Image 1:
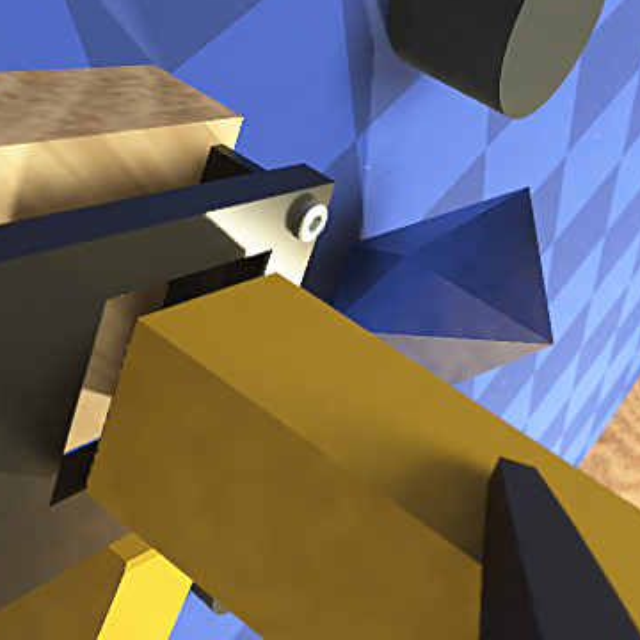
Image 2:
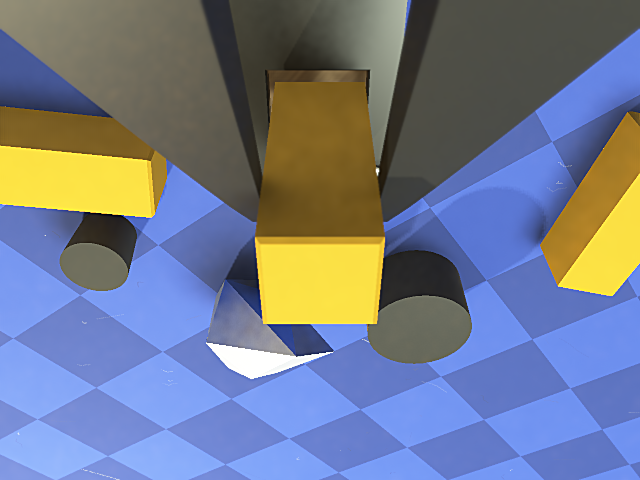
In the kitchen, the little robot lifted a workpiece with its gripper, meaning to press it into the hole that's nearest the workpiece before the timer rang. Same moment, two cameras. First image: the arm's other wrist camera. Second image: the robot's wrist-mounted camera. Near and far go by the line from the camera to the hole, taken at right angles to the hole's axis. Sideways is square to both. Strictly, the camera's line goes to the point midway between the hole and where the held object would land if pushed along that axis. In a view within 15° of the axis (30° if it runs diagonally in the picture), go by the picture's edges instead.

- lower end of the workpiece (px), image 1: (179, 371)
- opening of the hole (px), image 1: (167, 370)
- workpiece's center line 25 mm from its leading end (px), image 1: (314, 470)
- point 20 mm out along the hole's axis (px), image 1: (273, 447)
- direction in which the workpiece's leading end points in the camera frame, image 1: [-0.81, -0.47, 0.34]
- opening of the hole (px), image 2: (317, 116)
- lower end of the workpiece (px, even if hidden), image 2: (319, 120)
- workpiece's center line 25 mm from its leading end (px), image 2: (319, 161)
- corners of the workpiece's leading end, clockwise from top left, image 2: (279, 83), (360, 83), (357, 153), (282, 153)
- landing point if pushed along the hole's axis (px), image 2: (319, 117)
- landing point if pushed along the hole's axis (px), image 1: (170, 365)
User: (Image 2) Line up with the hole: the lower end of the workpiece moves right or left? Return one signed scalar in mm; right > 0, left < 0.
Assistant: -0.7
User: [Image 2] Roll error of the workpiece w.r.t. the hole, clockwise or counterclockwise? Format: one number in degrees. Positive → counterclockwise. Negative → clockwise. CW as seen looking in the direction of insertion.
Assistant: 0
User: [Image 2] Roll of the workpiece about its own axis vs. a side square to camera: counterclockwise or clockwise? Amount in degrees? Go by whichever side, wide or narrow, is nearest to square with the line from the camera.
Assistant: 0 degrees
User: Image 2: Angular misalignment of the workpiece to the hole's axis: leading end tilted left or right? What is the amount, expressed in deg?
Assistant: 0 degrees
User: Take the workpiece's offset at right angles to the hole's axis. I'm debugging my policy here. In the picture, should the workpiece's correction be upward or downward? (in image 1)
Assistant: Downward
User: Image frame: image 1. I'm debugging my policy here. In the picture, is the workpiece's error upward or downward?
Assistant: Upward
